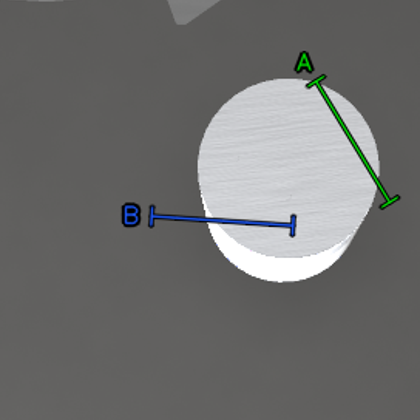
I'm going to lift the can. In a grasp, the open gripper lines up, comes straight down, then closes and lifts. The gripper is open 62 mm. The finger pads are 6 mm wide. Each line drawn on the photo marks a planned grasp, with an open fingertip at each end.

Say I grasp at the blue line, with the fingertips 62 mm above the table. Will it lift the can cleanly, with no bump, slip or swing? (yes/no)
no
